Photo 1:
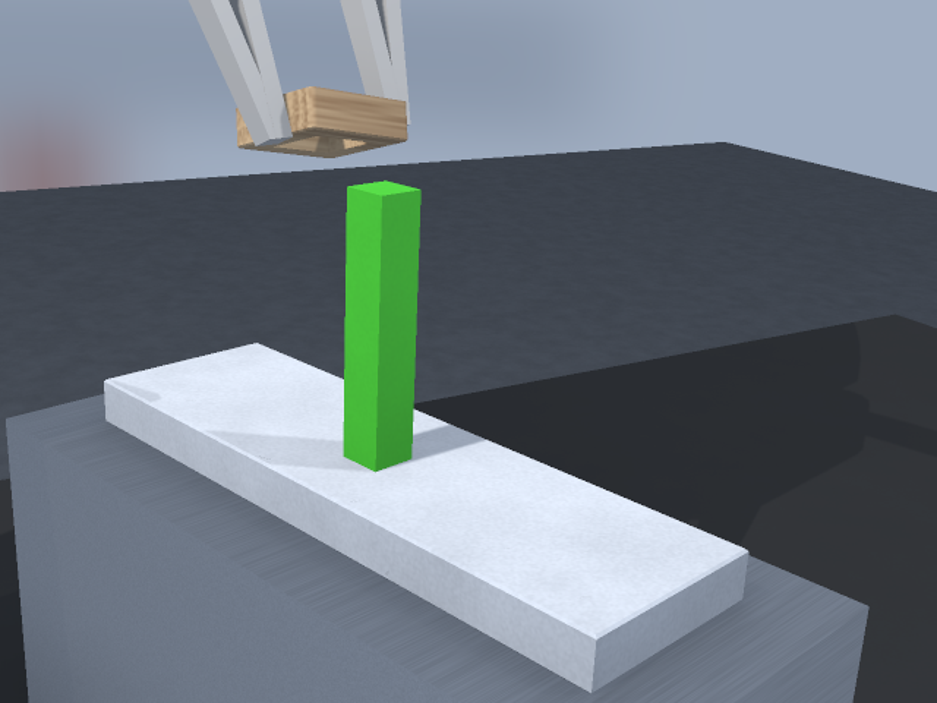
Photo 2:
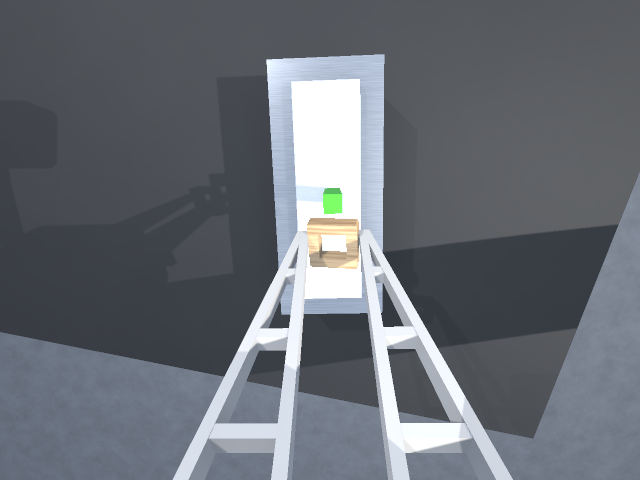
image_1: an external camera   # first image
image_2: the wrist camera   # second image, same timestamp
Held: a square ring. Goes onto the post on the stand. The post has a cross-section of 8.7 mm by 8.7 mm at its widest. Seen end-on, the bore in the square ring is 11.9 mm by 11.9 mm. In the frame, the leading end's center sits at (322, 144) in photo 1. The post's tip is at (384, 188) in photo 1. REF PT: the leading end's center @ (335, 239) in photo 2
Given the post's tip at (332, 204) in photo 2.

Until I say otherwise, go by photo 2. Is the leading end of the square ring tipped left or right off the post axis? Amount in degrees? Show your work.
Leading end at (335, 239)
10 mm back along its center line: (331, 251)
If it were straight, that would be at (335, 244)
The difference has a component of 4.1 px left
At about 2.4 px/mm, that's 4.1 / 2.4 = 1.7 mm
Its tail end leans asin(1.7 / 10) = 10° that way, so its leading end points right
So: Right, 10°
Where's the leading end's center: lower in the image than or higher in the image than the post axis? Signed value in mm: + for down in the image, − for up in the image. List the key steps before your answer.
Leading end at (335, 239), post at (332, 204)
Gap along the axis ≈ 5.0 mm
Pushed straight on, it lands at (334, 237)
Its miss has a component of 33.1 px down in the image
Scale that way ≈ 2.18 px/mm
Offset = 33.1 / 2.18 = 15.2 mm
So: 15.2
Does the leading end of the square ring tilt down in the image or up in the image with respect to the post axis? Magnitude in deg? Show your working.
Leading end at (335, 239)
10 mm back along its center line: (331, 251)
If it were straight, that would be at (335, 244)
The difference has a component of 7.0 px down in the image
At about 2.33 px/mm, that's 7.0 / 2.33 = 3.0 mm
Its tail end leans asin(3.0 / 10) = 17° that way, so its leading end points up in the image
So: Up, 17°
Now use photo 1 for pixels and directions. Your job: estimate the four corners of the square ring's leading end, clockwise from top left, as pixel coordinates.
(235, 148), (312, 128), (410, 141), (331, 159)
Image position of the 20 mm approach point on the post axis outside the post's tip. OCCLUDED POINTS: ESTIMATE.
(386, 65)
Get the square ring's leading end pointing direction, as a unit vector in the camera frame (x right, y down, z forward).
[0.04, 1.00, -0.01]
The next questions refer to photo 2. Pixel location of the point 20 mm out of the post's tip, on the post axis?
(333, 209)
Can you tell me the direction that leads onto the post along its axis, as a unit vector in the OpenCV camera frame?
[0.03, -0.21, 0.98]
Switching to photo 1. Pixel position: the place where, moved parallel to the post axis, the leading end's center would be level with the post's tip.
(322, 173)
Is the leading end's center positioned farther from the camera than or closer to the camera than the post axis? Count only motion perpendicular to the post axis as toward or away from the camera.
Farther
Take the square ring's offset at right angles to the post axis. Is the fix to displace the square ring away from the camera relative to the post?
No
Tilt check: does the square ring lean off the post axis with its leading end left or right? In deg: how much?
Right, 3°
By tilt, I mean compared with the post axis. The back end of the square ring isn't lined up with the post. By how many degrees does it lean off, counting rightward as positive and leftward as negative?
-3°
